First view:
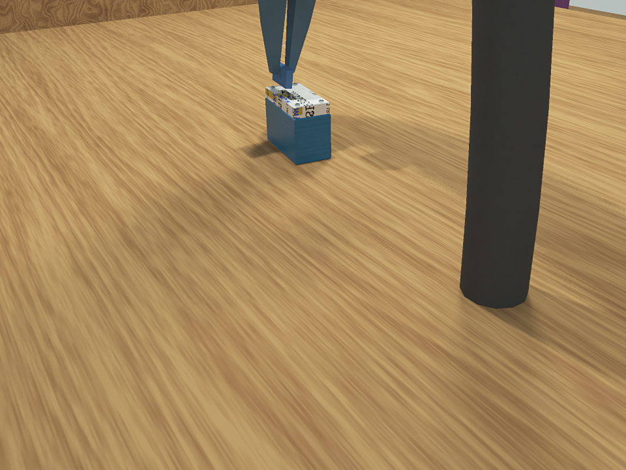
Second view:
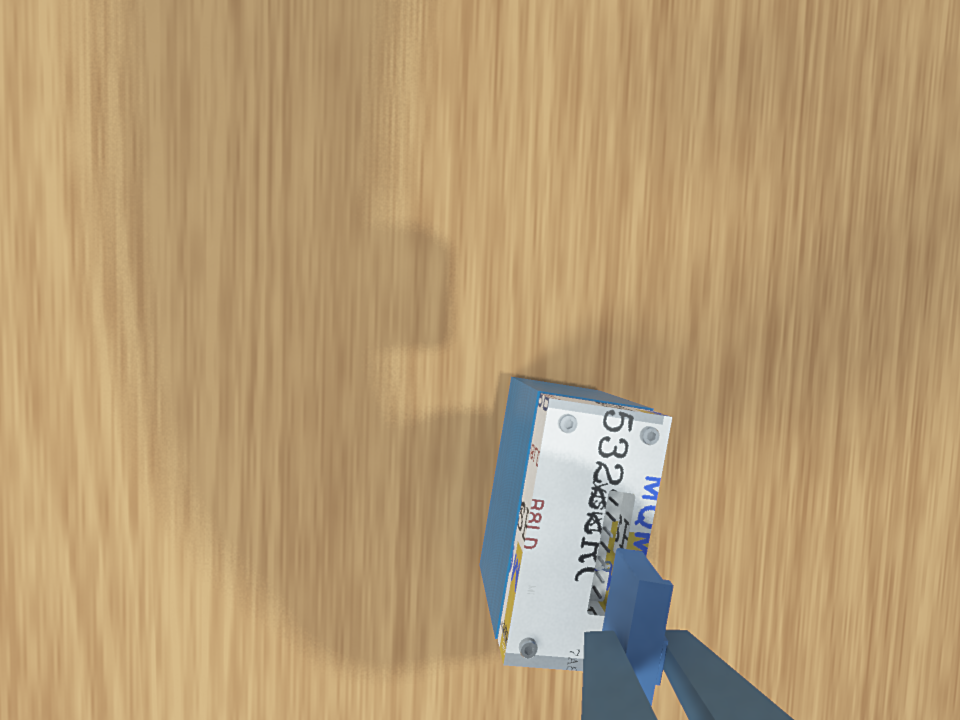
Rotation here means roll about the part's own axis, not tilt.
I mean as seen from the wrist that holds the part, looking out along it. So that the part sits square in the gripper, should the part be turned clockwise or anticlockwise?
Anticlockwise
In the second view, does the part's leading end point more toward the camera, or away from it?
Away
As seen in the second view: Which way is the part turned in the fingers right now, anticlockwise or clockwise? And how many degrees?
10.6° clockwise
